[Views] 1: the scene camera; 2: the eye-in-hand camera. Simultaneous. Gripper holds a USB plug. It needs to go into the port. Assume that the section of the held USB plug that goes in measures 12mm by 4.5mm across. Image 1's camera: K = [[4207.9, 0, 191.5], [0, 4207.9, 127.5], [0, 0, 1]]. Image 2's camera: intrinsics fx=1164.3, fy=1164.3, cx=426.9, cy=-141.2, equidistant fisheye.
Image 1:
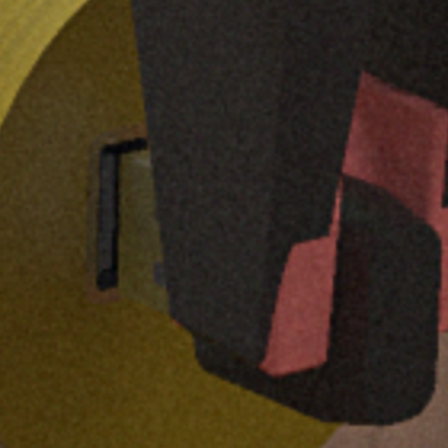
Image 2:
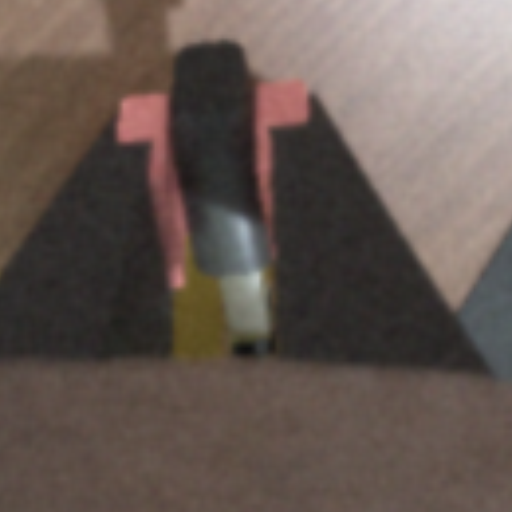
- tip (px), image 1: [138, 220]
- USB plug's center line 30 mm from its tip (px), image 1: [388, 319]

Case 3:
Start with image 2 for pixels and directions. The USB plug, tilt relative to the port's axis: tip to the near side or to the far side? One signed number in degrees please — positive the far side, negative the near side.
0
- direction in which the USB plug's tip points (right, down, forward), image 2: [0.06, 0.95, 0.32]
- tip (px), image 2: [249, 308]
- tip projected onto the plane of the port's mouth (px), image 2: [252, 322]
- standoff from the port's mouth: 2.2 mm
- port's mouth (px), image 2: [252, 322]
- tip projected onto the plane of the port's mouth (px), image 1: [122, 213]
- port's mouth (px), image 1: [121, 213]
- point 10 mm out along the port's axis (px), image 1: [200, 245]

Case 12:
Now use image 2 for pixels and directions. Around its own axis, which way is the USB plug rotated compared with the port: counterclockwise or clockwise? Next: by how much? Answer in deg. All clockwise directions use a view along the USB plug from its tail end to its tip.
0 degrees
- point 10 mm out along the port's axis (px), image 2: [240, 257]
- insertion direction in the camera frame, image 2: [0.06, 0.95, 0.32]
